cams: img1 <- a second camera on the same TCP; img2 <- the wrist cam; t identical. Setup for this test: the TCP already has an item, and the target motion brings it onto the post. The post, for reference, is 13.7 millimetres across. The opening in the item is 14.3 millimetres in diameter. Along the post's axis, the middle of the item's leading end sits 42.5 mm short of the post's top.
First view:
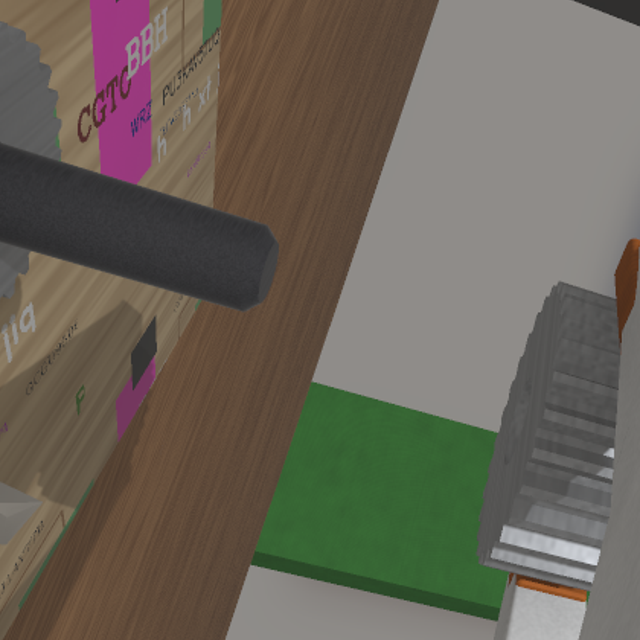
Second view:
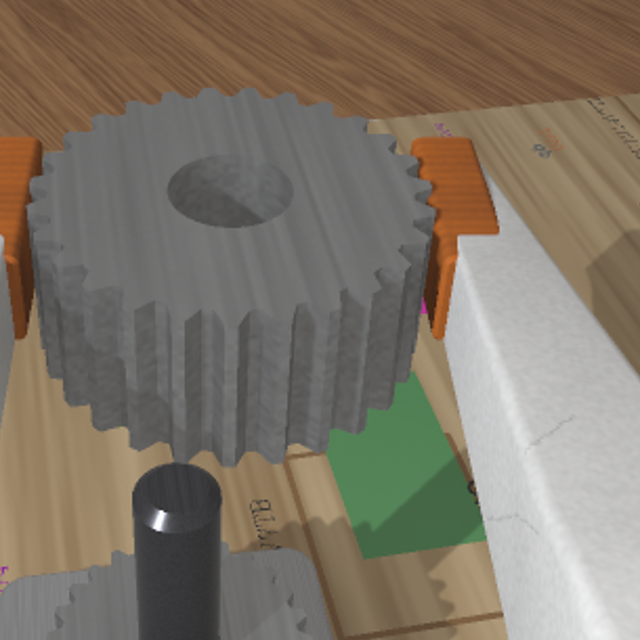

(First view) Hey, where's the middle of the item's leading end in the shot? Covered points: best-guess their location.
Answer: [517, 421]
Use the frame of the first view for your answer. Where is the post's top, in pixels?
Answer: [268, 272]
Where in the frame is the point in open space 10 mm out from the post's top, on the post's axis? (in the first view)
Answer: [334, 292]
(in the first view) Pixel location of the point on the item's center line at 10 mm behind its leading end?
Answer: [577, 438]
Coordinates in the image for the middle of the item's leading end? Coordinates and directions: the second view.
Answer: [227, 324]
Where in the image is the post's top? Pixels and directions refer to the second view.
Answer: [176, 488]
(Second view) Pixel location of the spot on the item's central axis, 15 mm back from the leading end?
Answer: [229, 228]
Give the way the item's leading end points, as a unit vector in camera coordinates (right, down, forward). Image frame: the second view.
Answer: [0.00, 0.81, 0.58]
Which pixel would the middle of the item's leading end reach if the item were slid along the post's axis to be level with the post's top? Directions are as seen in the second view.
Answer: [223, 544]
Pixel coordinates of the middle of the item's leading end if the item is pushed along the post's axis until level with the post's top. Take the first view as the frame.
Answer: [242, 344]
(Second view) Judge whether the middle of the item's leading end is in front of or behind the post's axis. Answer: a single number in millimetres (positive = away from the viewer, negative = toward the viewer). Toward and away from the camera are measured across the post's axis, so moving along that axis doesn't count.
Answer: -10
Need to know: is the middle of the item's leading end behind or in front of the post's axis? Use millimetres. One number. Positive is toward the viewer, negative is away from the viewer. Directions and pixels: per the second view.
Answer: +10
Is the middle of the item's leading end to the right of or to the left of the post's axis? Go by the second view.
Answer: Right
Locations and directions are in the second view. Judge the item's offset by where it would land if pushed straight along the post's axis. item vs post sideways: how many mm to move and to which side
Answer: 7 mm, left
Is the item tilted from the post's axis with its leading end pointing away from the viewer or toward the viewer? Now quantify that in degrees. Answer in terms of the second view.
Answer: 0°
